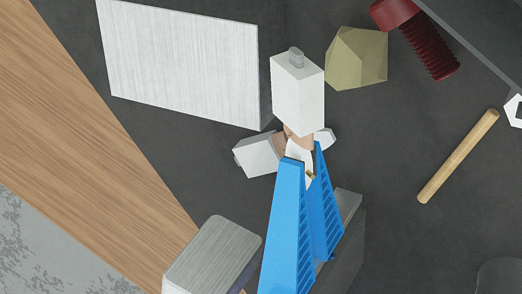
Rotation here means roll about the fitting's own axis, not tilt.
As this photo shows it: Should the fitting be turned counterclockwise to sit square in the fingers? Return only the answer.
Yes

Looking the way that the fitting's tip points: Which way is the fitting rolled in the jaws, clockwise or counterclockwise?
Counterclockwise

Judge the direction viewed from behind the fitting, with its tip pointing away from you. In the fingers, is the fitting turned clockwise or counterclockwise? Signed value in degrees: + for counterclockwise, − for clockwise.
+31
